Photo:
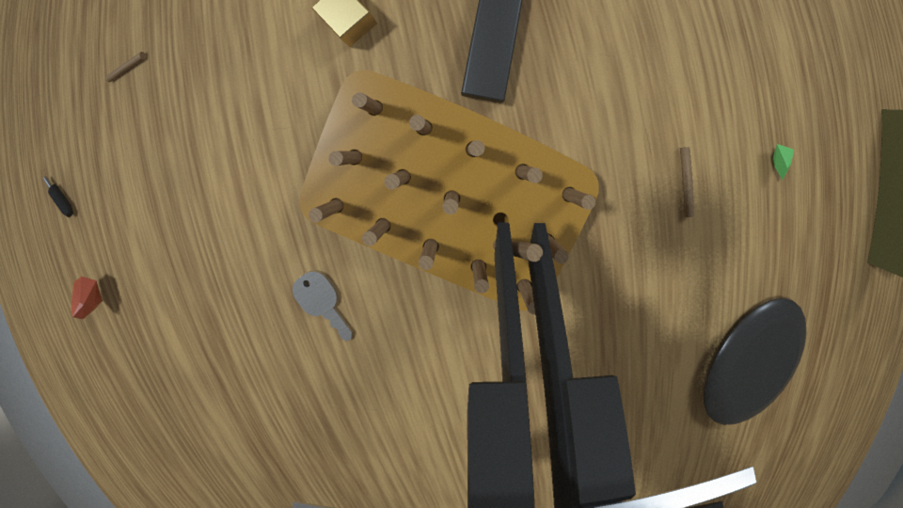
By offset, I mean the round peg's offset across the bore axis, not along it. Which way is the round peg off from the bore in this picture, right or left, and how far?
Left, 1.4 mm

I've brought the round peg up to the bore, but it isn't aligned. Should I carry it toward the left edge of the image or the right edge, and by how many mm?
The right edge, 1.4 mm

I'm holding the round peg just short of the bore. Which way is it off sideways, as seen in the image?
Left.

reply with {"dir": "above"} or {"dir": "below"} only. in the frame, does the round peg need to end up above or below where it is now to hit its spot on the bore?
{"dir": "above"}

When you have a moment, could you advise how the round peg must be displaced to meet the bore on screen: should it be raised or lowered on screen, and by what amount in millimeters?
Raised, 8.9 mm

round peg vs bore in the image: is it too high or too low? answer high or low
low

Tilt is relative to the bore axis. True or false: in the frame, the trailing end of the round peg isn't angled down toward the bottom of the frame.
True

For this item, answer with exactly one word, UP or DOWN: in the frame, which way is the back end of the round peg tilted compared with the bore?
UP

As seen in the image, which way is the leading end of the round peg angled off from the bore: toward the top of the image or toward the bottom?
bottom

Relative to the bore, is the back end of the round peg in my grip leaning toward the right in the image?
Yes

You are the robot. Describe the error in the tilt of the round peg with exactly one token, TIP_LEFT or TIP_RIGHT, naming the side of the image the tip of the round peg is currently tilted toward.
TIP_LEFT

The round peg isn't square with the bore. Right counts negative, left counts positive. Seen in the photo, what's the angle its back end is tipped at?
-12°
